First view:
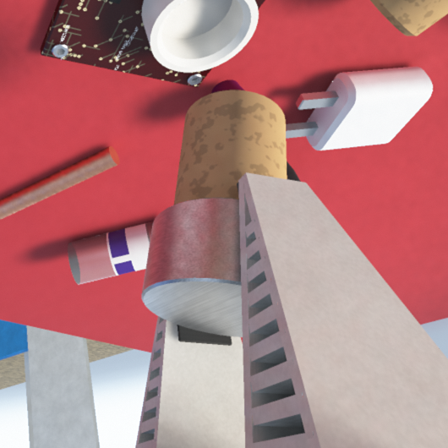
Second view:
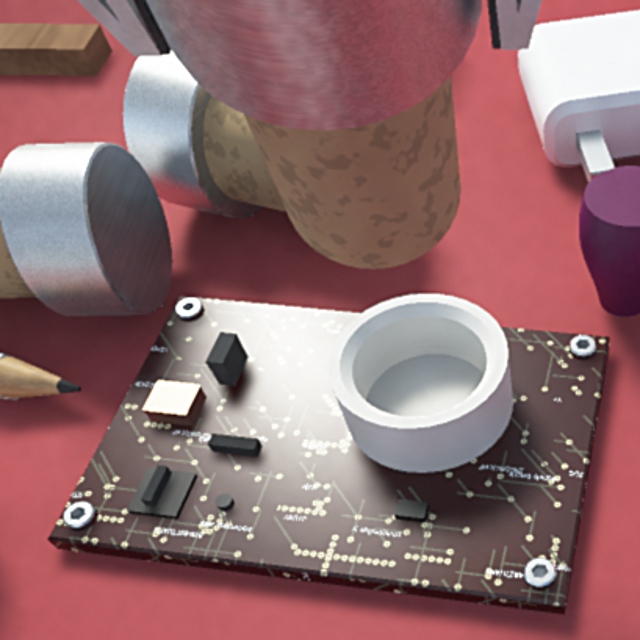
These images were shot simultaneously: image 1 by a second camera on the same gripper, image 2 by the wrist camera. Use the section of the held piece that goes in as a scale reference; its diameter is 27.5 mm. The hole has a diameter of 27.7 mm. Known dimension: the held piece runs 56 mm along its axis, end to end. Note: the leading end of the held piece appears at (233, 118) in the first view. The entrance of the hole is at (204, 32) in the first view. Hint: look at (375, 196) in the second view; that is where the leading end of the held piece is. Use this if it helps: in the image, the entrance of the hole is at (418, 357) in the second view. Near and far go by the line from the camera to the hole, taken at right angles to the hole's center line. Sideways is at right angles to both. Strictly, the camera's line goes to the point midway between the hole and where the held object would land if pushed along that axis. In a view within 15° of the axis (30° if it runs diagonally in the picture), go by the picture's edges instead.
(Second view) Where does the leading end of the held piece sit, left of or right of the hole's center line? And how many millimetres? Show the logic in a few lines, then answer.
Tip at (375, 196), hole at (418, 357)
Gap along the axis ≈ 37.6 mm
Pushed straight in, it lands at (417, 364)
Its miss has a component of 2.4 px left
Scale that way ≈ 4.99 px/mm
Offset = 2.4 / 4.99 = 0.5 mm
Answer: left, 0.5 mm

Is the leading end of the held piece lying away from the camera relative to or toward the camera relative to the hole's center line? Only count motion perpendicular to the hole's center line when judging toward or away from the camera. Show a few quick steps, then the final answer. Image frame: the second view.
The second view: tip at (375, 196), hole at (418, 357)
The first view: tip at (233, 118), hole at (204, 32)
Let g be the gap along the axis, d the offset away from the second view's camera, and s the offset to the right in the second view
s ≈ -0.5 mm
In the second view it looks 25.5 mm out along the axis: 0.71 g + 0.7 d = 25.5
In the first view it looks -1.5 mm across the axis (right is positive): 0.9 d - 0.43 s = -1.5
Solving: g = 37.8 mm, d = -1.9 mm
Answer: toward

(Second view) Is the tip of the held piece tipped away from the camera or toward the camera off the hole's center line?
away
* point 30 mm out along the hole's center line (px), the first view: (231, 99)
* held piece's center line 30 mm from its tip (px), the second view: (335, 41)
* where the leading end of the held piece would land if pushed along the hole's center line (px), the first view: (198, 31)

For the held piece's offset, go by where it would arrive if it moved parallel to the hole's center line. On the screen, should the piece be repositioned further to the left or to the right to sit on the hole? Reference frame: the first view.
It should be repositioned further to the right.

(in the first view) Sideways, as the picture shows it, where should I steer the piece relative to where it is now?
Further right
